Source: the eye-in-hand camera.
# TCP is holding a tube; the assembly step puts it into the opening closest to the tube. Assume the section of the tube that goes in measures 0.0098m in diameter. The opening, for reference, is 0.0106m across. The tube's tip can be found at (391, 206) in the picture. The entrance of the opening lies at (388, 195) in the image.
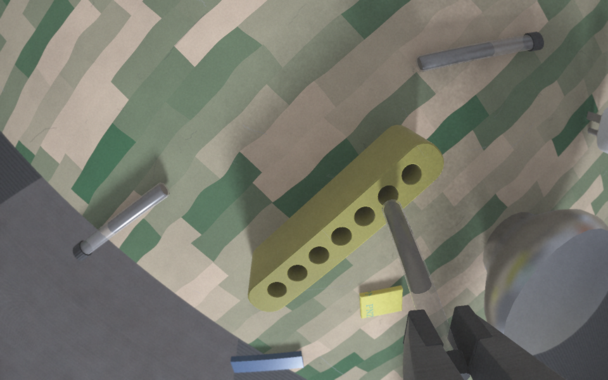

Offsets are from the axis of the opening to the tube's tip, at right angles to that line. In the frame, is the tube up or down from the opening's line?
It's down from the line in the frame.
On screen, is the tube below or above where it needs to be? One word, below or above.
below
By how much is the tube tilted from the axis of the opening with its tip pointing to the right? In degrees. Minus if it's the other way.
0
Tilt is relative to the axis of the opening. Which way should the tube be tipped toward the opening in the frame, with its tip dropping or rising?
dropping
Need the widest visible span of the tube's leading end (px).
18
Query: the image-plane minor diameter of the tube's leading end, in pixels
13
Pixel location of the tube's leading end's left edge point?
(382, 206)
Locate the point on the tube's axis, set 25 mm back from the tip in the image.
(405, 242)
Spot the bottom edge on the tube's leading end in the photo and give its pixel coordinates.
(389, 213)
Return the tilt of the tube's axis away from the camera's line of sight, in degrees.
42
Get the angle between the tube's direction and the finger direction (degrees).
22
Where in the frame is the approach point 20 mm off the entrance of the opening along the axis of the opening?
(400, 213)
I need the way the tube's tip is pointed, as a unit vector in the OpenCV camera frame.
[-0.06, -0.59, 0.81]
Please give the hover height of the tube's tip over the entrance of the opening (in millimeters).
4.5
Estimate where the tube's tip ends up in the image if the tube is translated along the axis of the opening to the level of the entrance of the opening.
(388, 202)
